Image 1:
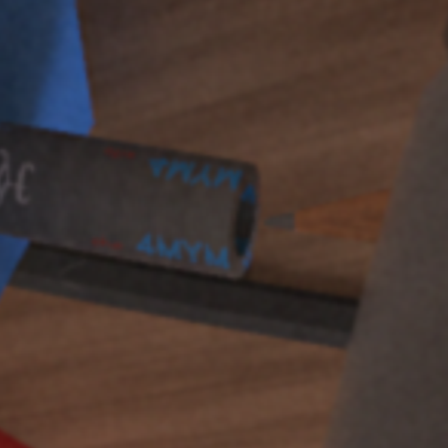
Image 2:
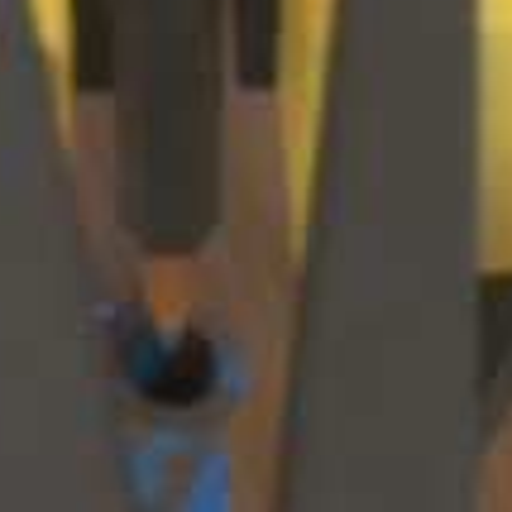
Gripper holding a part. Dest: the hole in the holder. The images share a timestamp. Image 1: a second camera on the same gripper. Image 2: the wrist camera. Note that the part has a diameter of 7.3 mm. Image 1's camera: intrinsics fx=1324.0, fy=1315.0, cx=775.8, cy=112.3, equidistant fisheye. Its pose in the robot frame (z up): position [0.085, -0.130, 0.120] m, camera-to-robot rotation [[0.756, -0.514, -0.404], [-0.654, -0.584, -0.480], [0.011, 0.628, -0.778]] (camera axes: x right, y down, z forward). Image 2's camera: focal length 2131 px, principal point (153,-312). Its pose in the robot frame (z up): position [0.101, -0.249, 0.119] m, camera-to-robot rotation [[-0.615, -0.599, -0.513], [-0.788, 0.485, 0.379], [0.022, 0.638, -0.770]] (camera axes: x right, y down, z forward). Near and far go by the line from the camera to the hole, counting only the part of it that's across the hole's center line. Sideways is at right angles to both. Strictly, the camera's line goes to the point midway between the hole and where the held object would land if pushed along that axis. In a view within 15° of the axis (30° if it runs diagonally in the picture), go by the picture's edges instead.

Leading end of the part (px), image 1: (264,222)
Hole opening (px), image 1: (245,220)
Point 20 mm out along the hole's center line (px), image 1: (431,250)
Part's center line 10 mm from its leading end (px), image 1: (354,218)
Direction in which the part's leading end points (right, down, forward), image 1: [-1.00, 0.06, 0.02]
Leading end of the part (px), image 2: (169,346)
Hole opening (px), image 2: (169,360)
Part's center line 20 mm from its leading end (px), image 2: (169,179)
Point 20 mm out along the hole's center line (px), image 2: (240,203)
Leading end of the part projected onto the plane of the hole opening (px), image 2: (162,363)
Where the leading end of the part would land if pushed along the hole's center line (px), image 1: (243,218)
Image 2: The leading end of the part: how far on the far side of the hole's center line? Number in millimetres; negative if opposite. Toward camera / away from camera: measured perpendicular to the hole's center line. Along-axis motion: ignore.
-0.5
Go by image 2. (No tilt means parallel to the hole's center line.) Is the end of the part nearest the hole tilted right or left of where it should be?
right
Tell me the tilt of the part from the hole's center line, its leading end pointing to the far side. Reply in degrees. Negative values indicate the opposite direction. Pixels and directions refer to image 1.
10.2
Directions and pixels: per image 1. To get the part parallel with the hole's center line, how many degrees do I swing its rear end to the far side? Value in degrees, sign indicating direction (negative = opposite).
10.2
